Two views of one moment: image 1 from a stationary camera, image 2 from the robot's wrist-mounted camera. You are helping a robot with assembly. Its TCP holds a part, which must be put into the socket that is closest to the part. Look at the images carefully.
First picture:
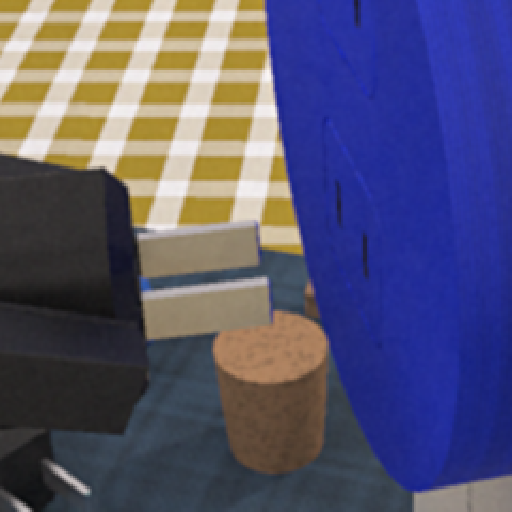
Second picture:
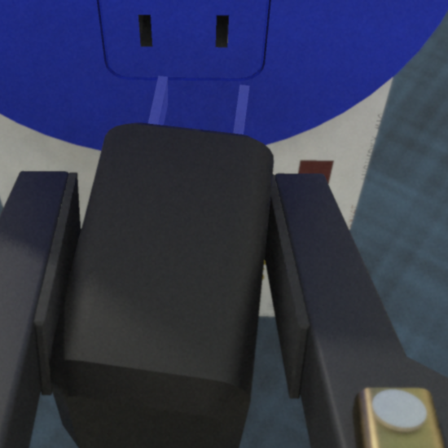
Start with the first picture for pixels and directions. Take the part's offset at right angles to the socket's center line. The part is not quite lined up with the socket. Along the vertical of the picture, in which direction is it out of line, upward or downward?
Downward

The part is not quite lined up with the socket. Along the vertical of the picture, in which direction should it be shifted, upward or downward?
Upward

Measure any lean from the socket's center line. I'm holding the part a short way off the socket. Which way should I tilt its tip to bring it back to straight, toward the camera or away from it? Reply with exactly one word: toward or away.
away

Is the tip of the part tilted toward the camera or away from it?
toward

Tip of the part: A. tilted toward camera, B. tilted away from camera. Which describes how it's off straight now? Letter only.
A

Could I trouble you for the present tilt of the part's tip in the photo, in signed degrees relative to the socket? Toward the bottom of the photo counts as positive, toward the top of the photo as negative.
+2.7°

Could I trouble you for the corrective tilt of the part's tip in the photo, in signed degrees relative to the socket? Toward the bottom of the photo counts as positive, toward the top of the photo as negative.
-2.7°

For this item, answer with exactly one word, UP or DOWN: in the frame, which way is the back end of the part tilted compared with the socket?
UP

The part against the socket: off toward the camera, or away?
toward the camera

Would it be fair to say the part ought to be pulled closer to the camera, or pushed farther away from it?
pushed
